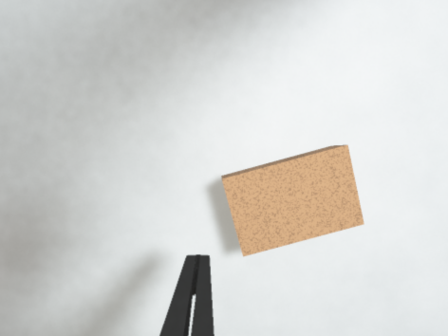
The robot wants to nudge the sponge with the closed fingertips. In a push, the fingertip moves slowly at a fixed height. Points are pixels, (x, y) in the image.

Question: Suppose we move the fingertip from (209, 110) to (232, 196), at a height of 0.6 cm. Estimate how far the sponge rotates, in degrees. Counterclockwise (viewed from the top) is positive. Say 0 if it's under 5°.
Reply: 24
